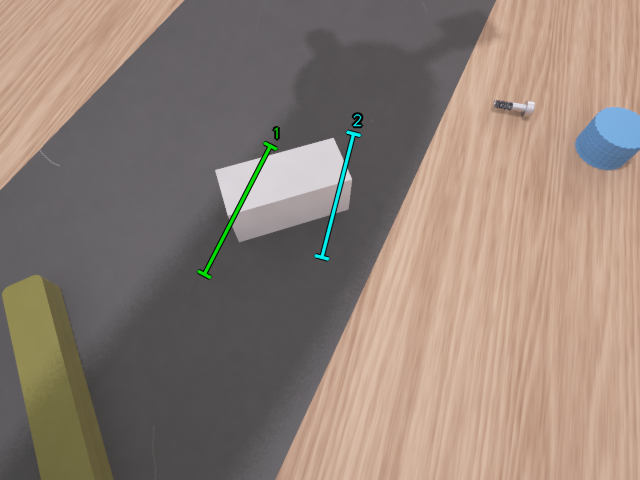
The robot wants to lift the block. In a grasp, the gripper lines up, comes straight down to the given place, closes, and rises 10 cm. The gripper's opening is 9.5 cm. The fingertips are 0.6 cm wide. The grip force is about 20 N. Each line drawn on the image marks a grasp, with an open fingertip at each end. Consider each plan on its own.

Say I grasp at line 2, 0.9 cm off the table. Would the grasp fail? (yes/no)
yes

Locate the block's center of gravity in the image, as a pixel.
[285, 190]

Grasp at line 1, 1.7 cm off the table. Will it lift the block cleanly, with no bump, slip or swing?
No
